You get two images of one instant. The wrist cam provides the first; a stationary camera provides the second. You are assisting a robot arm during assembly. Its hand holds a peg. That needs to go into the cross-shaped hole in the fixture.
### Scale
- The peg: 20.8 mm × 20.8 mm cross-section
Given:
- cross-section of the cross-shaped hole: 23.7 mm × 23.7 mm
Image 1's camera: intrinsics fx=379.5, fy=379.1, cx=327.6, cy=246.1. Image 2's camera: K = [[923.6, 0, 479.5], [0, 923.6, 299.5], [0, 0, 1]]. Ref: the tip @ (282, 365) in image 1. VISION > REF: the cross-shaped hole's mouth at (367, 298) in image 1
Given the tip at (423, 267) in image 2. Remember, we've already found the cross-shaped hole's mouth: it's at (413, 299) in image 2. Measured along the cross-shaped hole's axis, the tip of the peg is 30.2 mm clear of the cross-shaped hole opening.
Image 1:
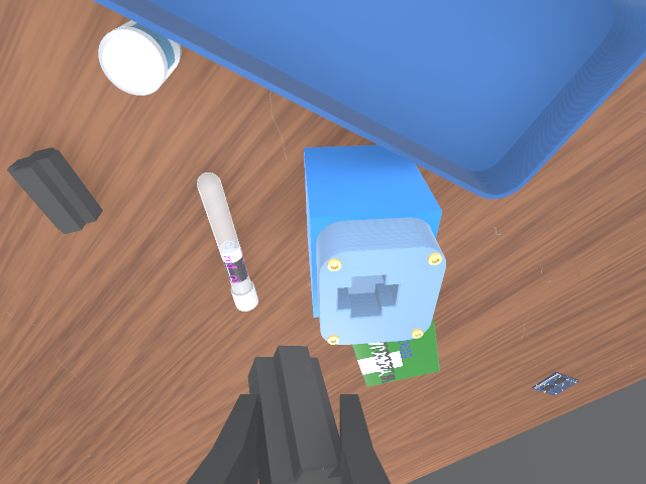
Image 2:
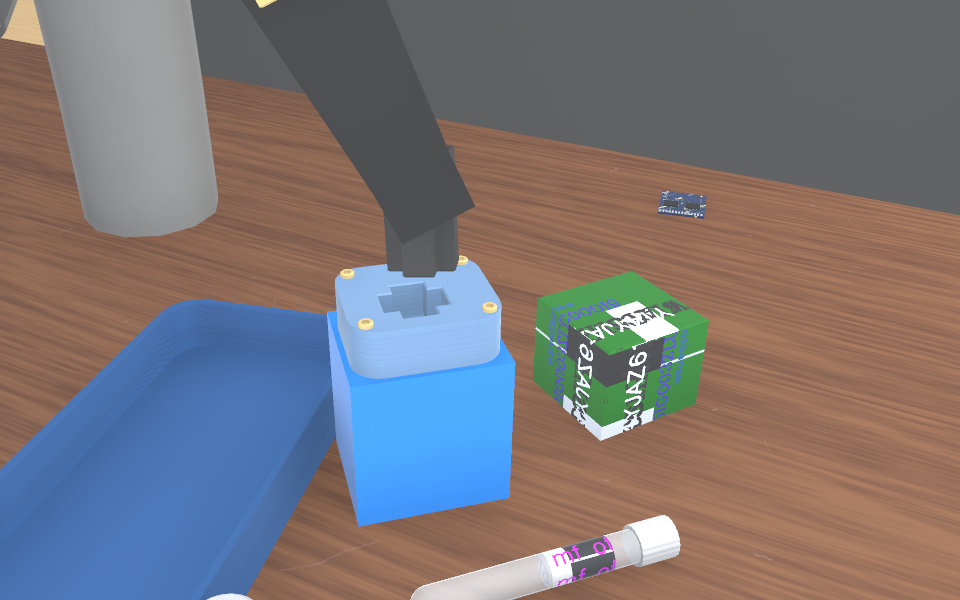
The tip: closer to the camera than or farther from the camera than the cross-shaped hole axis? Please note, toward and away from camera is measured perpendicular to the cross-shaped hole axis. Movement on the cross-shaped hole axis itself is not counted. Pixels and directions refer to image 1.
closer
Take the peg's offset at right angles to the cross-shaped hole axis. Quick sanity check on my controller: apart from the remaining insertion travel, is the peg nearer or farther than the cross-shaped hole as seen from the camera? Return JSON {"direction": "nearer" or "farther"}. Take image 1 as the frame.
{"direction": "nearer"}
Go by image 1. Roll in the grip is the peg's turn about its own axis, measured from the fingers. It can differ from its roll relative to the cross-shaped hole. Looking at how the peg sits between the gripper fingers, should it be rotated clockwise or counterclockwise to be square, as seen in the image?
Counterclockwise
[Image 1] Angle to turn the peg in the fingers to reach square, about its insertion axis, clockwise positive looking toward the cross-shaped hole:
-21°
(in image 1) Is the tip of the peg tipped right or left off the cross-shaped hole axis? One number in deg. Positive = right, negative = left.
-9
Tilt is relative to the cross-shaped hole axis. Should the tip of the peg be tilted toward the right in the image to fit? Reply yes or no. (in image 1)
yes
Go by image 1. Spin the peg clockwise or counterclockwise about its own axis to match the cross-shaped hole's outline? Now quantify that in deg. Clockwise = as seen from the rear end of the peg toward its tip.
counterclockwise, 21°
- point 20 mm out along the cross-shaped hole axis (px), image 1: (377, 339)
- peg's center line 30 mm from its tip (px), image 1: (301, 460)
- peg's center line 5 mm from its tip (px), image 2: (422, 251)
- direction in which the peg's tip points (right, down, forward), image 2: [0.03, 0.94, 0.35]
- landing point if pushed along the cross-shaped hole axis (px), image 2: (424, 349)
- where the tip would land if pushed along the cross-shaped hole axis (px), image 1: (283, 296)
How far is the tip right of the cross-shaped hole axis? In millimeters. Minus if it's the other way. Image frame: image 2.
3.6
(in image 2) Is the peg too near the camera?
Yes
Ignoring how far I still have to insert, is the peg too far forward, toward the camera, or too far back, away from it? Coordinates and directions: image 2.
It's too far forward.
